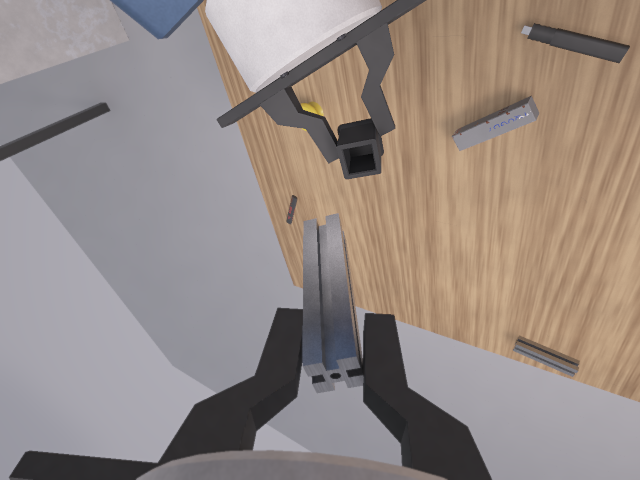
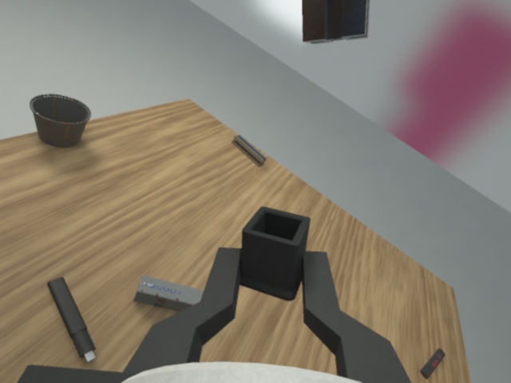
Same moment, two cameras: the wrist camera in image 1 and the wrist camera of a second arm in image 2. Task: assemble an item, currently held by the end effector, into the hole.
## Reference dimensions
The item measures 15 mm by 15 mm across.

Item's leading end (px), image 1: (325, 231)
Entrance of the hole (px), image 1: (359, 160)
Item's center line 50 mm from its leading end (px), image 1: (332, 326)
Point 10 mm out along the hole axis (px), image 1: (358, 169)
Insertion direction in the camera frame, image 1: [0.12, -0.65, 0.75]
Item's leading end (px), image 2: (336, 39)
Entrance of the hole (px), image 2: (277, 223)
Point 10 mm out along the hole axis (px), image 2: (280, 200)
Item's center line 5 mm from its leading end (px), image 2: (337, 18)
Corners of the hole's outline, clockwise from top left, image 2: (265, 210), (302, 219), (292, 239), (251, 228)
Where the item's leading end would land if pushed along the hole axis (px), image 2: (305, 236)
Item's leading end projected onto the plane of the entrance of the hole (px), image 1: (337, 158)
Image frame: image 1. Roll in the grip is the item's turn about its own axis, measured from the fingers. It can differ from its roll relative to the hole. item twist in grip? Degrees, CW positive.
-14°
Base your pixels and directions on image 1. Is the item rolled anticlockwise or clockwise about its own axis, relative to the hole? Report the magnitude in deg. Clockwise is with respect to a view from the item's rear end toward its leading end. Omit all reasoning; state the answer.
0 degrees
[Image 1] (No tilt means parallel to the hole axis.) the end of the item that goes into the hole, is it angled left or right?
left
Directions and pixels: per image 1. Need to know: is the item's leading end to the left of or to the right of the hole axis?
Left
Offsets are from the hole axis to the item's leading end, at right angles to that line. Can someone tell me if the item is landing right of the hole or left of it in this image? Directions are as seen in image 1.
It's landing left of it.
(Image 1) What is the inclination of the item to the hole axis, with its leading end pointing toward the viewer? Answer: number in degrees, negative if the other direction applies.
-3
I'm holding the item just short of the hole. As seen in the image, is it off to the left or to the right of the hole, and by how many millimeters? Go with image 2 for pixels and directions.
To the right, 10.8 mm
